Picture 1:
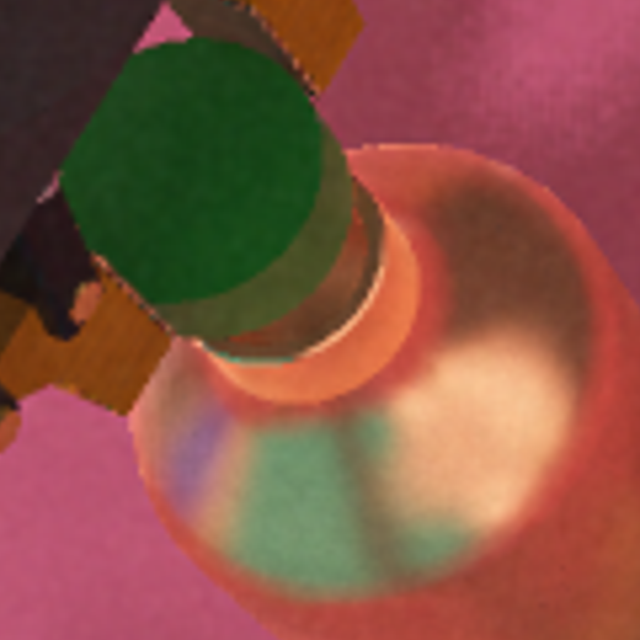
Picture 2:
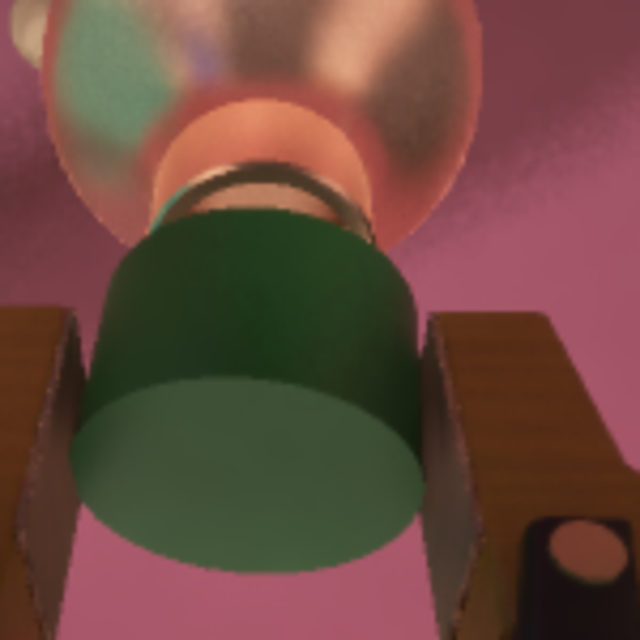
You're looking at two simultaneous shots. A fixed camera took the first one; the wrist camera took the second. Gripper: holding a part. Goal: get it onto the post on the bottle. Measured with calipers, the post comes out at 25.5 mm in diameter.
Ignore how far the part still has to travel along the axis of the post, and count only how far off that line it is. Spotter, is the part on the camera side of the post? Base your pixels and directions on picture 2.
Yes

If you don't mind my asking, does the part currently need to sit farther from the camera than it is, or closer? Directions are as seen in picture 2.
farther

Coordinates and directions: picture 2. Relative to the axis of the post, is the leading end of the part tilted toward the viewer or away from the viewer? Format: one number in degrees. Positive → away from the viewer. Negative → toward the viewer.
-10

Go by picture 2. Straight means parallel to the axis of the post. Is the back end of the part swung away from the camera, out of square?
Yes

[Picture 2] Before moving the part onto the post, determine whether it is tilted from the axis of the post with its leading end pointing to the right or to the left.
right

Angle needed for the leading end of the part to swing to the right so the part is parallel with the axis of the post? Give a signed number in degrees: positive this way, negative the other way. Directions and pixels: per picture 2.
-4
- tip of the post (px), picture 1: x=278, y=260
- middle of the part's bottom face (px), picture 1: x=219, y=210
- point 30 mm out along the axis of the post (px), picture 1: x=195, y=165
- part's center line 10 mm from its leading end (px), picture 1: x=200, y=188
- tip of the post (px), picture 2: x=261, y=269
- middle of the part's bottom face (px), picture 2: x=260, y=325
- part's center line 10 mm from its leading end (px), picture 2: x=252, y=407
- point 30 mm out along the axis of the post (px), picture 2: x=260, y=468
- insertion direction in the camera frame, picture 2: [0.01, -0.69, 0.72]
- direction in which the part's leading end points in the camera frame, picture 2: [0.07, -0.80, 0.59]
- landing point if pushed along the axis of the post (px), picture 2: x=261, y=246
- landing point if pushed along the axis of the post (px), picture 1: x=256, y=252
